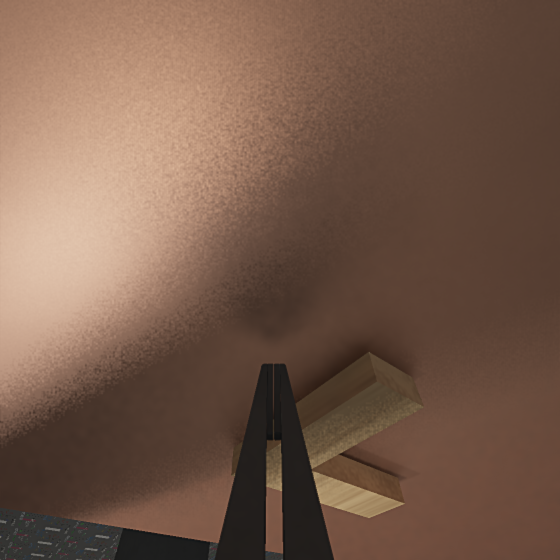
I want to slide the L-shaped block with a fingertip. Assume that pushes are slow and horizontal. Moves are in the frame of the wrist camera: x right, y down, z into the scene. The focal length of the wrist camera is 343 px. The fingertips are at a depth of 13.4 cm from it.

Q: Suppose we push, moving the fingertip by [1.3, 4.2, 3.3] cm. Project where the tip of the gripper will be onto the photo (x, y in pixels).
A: [301, 435]

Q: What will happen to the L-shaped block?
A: It slides along with almost no turn.
